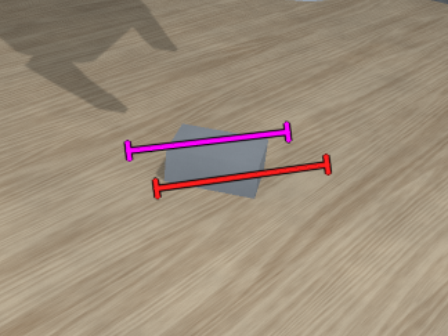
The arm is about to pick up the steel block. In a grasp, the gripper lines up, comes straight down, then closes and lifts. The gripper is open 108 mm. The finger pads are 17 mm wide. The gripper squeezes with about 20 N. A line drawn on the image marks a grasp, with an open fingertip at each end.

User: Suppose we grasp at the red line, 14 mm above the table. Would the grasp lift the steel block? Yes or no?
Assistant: No
